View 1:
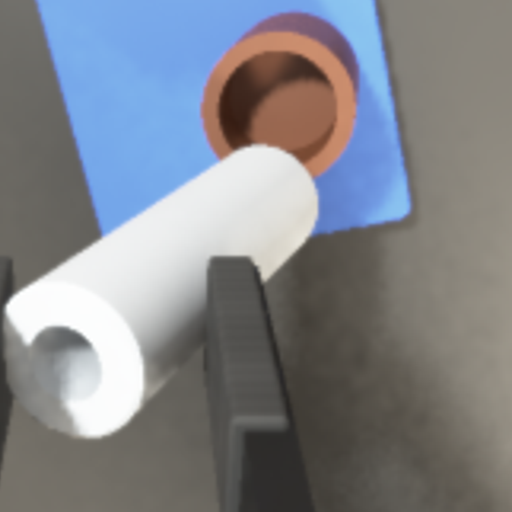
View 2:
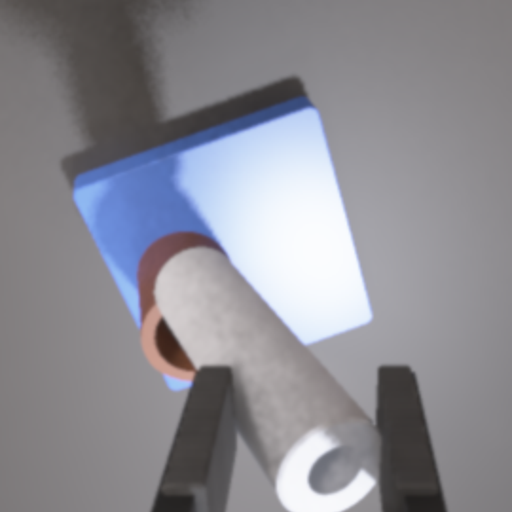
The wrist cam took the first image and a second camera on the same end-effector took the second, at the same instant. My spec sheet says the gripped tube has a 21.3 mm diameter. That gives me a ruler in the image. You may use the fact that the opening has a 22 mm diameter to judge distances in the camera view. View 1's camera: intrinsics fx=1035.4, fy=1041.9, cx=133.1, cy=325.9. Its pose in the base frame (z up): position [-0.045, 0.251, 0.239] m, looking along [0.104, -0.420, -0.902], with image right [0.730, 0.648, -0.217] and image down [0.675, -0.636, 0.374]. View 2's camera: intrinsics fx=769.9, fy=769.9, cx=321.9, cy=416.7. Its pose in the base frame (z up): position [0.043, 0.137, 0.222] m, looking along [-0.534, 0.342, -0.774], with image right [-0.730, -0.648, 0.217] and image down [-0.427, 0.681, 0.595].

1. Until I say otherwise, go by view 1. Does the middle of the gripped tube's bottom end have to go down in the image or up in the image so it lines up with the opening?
up

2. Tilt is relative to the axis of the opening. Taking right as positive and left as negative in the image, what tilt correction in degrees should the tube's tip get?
-13°

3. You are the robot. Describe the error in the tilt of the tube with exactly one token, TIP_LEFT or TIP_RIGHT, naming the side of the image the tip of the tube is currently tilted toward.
TIP_RIGHT

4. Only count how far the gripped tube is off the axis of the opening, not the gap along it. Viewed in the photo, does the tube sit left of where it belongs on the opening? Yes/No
Yes

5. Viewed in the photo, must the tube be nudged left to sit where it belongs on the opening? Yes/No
No

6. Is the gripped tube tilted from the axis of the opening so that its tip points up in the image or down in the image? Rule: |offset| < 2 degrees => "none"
none
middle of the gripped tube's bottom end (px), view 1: [262, 202]
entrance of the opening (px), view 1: [277, 111]
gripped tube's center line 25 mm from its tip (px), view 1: [214, 242]
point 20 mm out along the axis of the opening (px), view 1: [266, 134]
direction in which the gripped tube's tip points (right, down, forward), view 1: [0.43, -0.36, 0.83]
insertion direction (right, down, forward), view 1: [0.22, -0.37, 0.90]
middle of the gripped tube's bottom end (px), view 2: [197, 288]
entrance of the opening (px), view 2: [196, 337]
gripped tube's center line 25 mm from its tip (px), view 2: [232, 335]
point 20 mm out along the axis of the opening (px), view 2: [204, 379]
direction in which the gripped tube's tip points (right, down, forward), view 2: [-0.43, -0.53, 0.73]
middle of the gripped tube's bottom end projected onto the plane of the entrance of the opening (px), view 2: [196, 281]
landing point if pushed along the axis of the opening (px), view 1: [265, 196]
